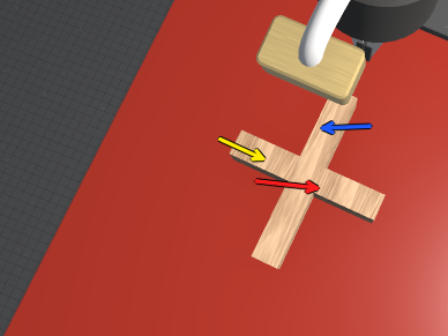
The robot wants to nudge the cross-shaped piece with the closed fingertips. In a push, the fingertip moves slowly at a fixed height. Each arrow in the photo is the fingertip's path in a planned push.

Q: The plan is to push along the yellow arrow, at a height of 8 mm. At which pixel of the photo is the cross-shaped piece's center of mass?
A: (306, 177)

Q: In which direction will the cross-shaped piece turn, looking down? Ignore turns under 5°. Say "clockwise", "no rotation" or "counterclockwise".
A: no rotation
